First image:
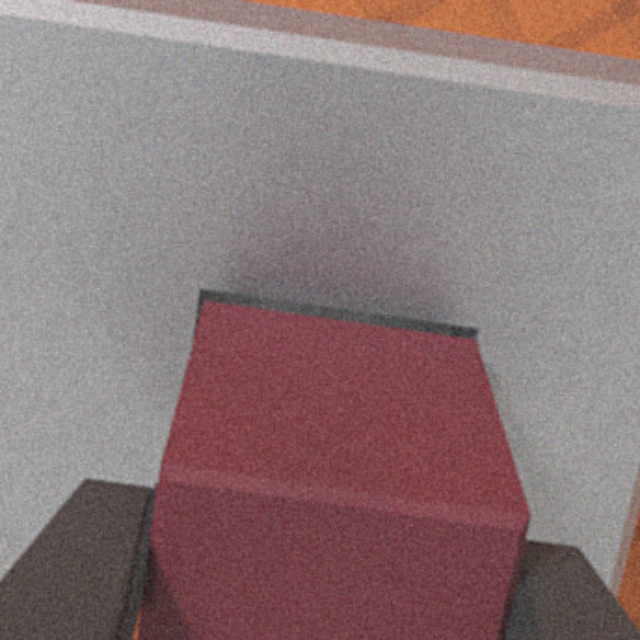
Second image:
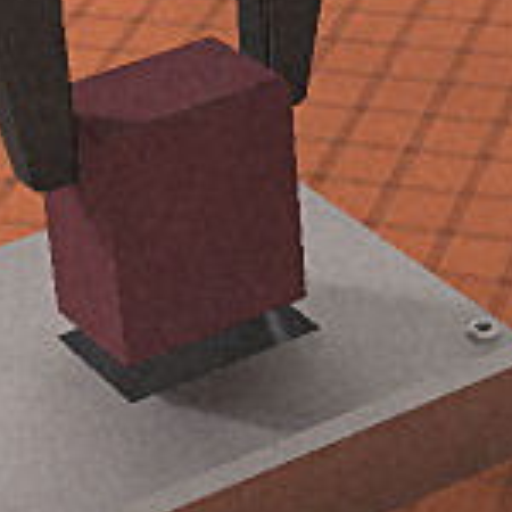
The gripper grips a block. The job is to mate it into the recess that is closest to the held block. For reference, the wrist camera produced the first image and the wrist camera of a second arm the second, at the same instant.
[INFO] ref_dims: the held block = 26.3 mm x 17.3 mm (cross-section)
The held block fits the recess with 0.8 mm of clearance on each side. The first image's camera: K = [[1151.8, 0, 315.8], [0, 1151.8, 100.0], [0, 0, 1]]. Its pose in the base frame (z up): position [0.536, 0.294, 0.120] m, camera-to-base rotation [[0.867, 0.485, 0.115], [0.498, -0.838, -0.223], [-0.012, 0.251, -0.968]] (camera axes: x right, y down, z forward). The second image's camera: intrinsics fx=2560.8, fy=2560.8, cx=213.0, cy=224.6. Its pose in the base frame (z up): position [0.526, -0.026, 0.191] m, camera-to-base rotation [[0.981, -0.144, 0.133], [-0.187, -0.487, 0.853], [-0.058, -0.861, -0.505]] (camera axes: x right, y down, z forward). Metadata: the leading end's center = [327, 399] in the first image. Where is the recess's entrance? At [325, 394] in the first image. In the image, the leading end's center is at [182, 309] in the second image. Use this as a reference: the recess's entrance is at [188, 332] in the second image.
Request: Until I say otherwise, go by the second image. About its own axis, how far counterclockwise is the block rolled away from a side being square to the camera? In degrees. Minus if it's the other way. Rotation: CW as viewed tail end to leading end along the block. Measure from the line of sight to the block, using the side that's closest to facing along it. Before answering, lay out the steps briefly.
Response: Across its leading end, its midline runs from [97, 341] to [264, 277]
Square to the camera, that would run from [84, 319] to [280, 299]
So it's rolled about 28° counterclockwise
=> 28
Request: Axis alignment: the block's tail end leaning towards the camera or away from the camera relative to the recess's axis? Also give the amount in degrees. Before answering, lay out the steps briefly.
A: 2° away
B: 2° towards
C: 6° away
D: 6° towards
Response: Leading end at [182, 309]
30 mm back along its center line: [160, 95]
If it were straight, that would be at [166, 98]
The difference has a component of 4.0 px away from the camera
At about 3.82 px/mm, that's 4.0 / 3.82 = 1.0 mm
Its tail end leans asin(1.0 / 30) = 2° that way, so its leading end points towards the camera
=> A
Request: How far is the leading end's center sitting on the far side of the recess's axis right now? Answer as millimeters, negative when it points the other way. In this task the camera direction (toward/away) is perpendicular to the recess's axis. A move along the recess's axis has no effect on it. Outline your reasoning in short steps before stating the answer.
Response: The second image: leading end at [182, 309], recess at [188, 332]
The first image: leading end at [327, 399], recess at [325, 394]
Let g be the gap along the axis, d the offset away from the second image's camera, and s the offset to the right in the second image
s ≈ -0.5 mm
In the second image it looks 3.0 mm out along the axis: 0.84 g + 0.54 d = 3.0
In the first image it looks 0.5 mm out along the axis: 0.48 g - 0.69 d + 0.53 s = 0.5
Solving: g = 3.0 mm, d = 1.0 mm
=> 1.0
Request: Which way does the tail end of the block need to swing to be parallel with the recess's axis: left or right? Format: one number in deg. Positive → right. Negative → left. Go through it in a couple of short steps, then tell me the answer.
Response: Leading end at [182, 309]
30 mm back along its center line: [160, 95]
If it were straight, that would be at [166, 98]
The difference has a component of 5.5 px left
At about 8.3 px/mm, that's 5.5 / 8.3 = 0.7 mm
Its tail end leans asin(0.7 / 30) = 1° that way, so its leading end points right
=> 1
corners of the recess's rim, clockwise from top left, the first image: [199, 288], [479, 328], [445, 495], [176, 457]
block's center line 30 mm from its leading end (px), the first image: [327, 592]
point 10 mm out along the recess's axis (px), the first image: [325, 448]
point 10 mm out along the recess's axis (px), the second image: [183, 264]
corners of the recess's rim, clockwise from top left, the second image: [56, 336], [240, 266], [321, 328], [131, 403]
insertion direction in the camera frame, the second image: [0.06, 0.86, 0.50]
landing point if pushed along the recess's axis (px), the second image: [183, 328]
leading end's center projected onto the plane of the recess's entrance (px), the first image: [327, 384]
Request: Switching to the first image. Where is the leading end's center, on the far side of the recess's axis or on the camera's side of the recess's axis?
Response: camera's side
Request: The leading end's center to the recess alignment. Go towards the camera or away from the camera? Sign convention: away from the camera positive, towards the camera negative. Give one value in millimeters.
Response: 1.1
